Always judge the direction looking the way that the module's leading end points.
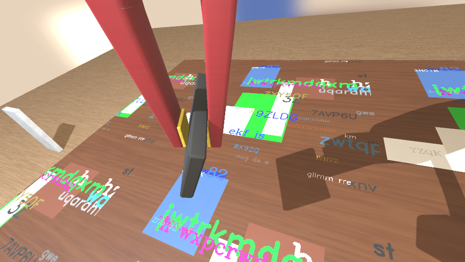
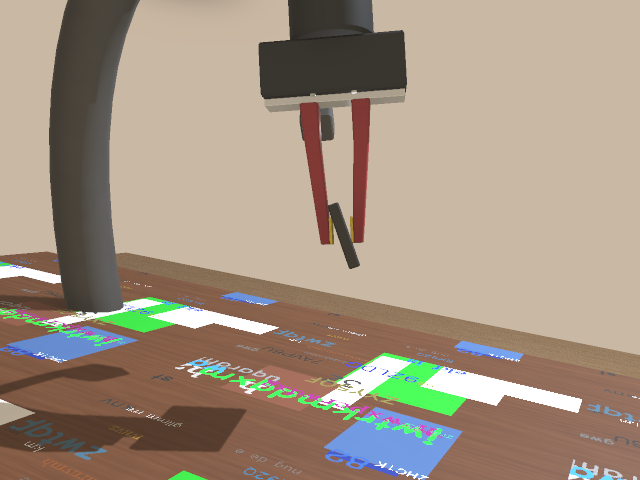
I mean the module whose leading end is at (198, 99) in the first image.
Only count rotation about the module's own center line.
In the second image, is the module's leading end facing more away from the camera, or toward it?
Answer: Toward
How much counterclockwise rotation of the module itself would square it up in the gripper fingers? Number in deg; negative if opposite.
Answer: 16.2
